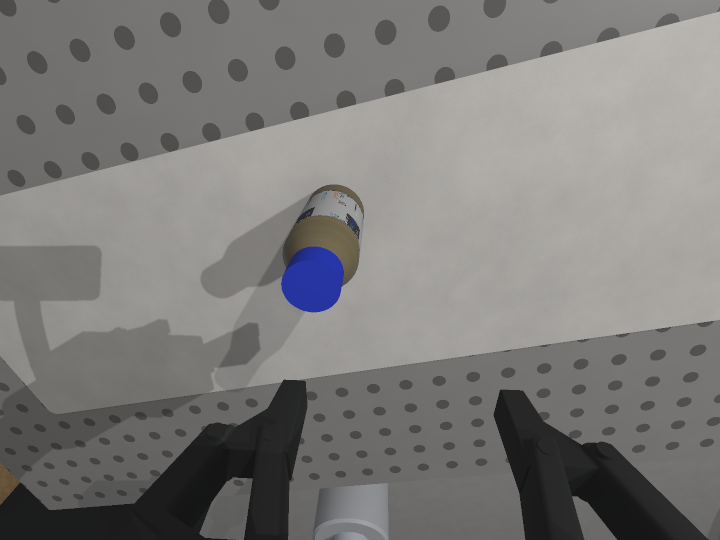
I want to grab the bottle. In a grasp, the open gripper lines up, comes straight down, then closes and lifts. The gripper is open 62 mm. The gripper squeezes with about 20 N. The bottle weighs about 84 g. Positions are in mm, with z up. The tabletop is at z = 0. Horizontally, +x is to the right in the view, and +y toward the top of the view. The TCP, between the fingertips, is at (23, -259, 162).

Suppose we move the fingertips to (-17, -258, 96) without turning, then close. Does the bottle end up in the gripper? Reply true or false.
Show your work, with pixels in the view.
Open fingertips: (251, 285) and (377, 289)
Their height above the table: 96 mm
Way in: clear.
The fingers overlap it by 7 mm from their tips.
Width at the pads: 27 mm
Once gripped, the pads press on it head-on.
Weight: about 84 g
Center of mass: (326, 238), 4 mm horizontally from the middle of where it's gripped
The pads can hold that.
Answer: true

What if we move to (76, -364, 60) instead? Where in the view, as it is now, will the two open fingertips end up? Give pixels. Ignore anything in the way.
(418, 393) and (508, 397)

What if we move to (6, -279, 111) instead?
(293, 340) and (423, 346)

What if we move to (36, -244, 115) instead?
(354, 284) and (503, 290)

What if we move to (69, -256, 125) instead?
(436, 323) and (591, 329)
